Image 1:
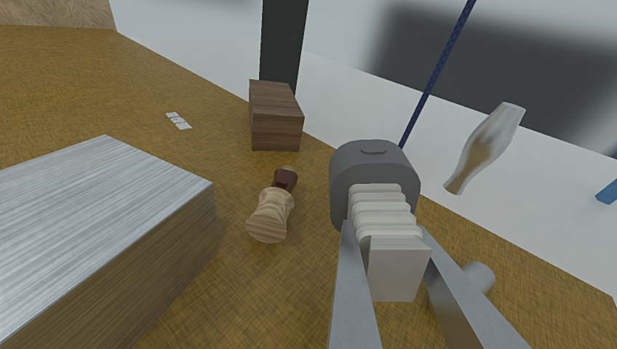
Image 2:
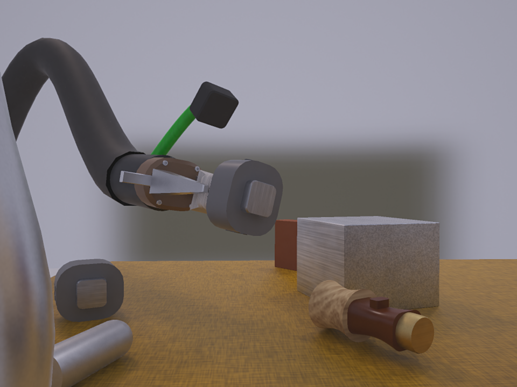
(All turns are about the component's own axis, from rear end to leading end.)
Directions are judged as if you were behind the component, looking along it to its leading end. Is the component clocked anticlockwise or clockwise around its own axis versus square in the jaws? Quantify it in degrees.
6° anticlockwise
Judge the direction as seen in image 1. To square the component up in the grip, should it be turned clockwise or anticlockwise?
clockwise
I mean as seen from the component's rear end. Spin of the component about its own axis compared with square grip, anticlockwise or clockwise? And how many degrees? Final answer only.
6° anticlockwise
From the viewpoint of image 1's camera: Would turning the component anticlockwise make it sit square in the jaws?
no
